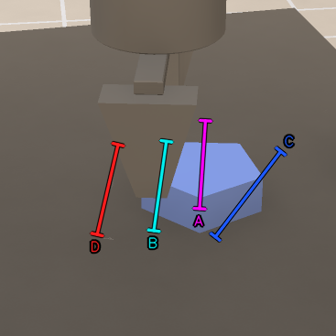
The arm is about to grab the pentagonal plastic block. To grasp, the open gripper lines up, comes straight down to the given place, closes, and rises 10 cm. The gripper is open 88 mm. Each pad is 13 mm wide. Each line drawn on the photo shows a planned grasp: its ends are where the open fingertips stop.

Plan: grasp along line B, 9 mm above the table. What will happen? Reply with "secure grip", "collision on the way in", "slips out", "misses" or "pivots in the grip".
secure grip
